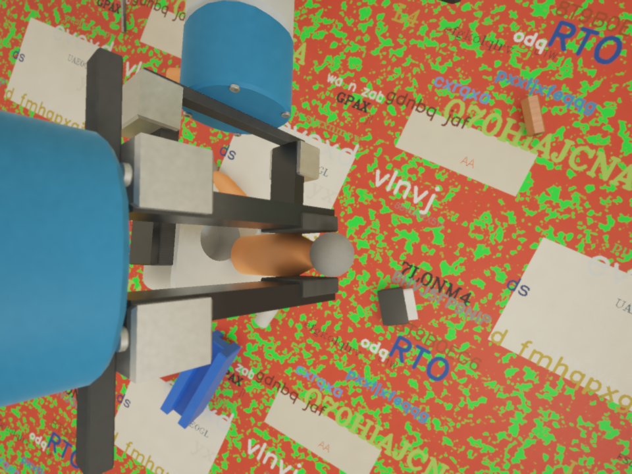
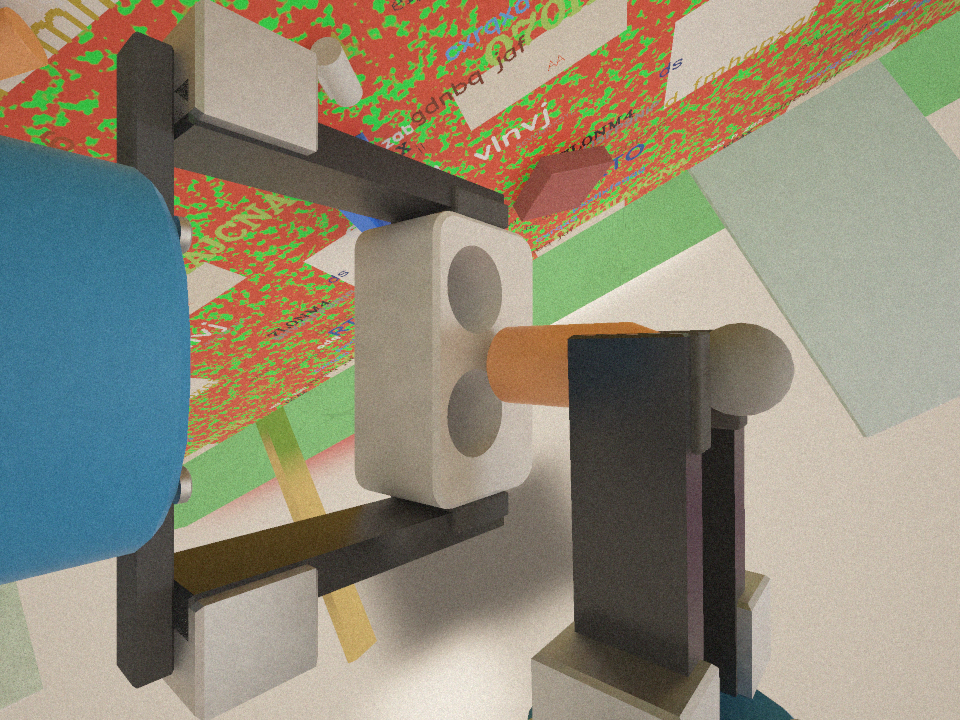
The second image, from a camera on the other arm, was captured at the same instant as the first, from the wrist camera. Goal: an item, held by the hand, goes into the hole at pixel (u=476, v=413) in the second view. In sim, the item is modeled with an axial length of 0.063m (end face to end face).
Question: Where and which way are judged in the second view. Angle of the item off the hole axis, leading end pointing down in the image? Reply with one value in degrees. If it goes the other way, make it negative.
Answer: -0.8
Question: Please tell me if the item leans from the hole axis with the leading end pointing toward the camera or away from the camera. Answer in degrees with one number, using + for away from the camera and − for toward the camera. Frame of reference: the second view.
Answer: 2.3
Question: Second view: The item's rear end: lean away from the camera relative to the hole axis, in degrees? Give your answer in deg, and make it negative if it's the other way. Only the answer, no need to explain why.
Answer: -2.3
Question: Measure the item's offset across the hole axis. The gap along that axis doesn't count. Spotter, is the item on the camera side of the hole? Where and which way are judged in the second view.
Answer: No
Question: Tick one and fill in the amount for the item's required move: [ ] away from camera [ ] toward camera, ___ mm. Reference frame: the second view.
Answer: Toward camera, 6.4 mm
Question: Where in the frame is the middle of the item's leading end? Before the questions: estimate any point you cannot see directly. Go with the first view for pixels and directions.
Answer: [246, 255]
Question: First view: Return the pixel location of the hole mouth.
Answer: [221, 238]
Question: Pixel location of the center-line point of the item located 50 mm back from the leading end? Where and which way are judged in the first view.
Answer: [323, 254]
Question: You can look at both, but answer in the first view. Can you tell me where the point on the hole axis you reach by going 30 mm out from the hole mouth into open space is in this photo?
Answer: [261, 238]
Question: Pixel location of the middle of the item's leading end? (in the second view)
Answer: [509, 364]
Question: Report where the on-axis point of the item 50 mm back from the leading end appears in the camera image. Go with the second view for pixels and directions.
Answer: [714, 368]
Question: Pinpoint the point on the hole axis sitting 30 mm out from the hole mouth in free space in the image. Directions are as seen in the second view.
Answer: [584, 421]
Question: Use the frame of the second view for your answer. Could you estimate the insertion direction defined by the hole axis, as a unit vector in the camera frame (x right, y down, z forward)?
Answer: [-0.79, 0.00, 0.62]
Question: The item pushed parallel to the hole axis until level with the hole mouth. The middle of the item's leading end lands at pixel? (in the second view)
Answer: [493, 364]
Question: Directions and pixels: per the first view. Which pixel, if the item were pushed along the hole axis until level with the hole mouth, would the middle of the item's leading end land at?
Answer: [240, 254]
